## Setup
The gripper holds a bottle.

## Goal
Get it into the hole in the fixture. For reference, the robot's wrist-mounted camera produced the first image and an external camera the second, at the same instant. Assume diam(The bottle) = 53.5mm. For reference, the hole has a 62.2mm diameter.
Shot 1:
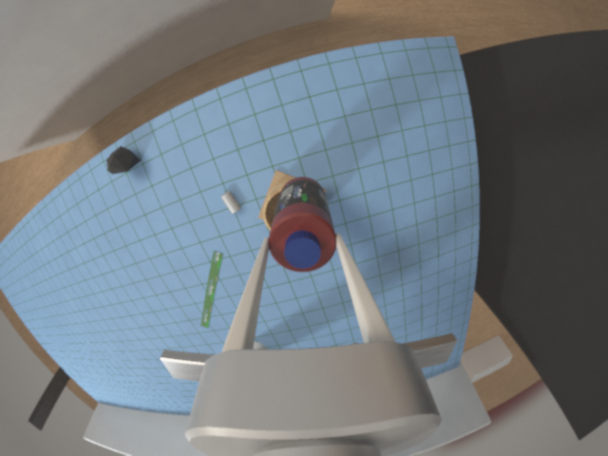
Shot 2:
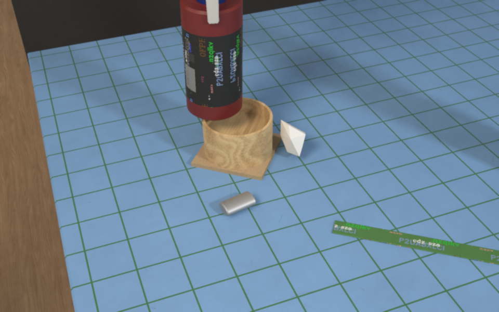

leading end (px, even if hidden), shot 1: [302, 198]
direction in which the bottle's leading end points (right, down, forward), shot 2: [-0.01, 0.77, 0.64]
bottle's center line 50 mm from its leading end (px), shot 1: [302, 215]
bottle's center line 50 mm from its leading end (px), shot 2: [213, 60]

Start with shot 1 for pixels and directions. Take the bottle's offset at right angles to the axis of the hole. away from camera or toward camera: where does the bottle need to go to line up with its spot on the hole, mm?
away from camera, 21.0 mm

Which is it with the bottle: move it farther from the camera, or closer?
Move it farther from the camera, 21.0 mm.

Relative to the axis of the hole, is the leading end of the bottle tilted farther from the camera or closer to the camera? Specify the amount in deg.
closer, 1 degree
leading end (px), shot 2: [214, 105]
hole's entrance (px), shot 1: [290, 214]
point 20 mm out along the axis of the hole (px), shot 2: [236, 98]
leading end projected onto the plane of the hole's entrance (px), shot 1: [302, 197]
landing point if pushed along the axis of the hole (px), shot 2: [214, 109]
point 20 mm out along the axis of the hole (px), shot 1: [290, 220]
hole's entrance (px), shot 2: [237, 116]
